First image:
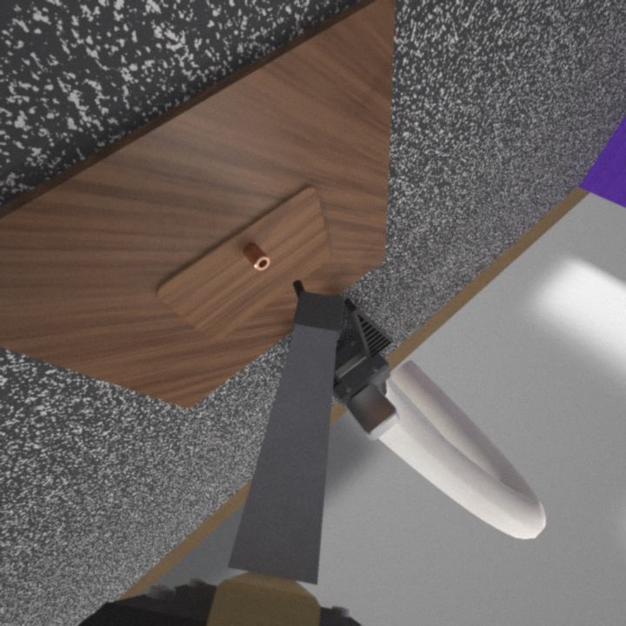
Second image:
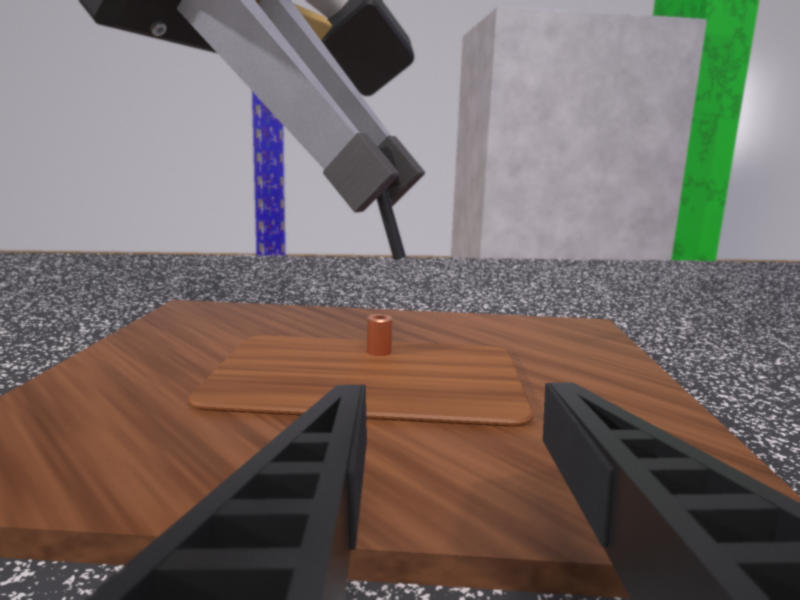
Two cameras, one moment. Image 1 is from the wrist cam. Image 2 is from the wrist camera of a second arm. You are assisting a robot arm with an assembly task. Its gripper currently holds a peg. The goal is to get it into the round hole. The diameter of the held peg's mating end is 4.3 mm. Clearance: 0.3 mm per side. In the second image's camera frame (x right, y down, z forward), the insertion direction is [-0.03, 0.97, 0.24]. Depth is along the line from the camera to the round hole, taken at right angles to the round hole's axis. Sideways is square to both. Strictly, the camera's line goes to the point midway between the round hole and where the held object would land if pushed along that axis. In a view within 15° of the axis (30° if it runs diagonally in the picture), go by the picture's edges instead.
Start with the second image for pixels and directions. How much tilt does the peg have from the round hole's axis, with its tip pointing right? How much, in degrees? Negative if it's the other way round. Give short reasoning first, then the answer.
Tip at (399, 258)
20 mm back along its center line: (382, 198)
If it were straight, that would be at (402, 195)
The difference has a component of 19.0 px left
At about 3.15 px/mm, that's 19.0 / 3.15 = 6.0 mm
Its back end leans asin(6.0 / 20) = 17° that way, so its tip points right
Answer: +17

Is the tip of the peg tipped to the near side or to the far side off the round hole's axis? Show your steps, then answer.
If it were straight, the peg would be seen about 80° from end-on
It's seen about 87° from end-on
Its back end leans 87 - 80 = 7° to the far side, so its tip points to the near side
Answer: near side
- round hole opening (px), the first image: (263, 263)
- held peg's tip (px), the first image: (297, 283)
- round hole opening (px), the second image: (379, 317)
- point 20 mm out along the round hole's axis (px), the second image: (381, 258)
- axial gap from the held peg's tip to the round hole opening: 20.5 mm
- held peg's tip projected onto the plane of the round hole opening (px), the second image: (397, 319)
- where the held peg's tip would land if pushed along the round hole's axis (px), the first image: (273, 258)

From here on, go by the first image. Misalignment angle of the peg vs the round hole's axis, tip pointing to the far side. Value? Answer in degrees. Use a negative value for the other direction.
+10

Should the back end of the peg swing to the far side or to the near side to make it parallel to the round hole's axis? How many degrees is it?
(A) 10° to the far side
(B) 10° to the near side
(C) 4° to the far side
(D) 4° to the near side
A
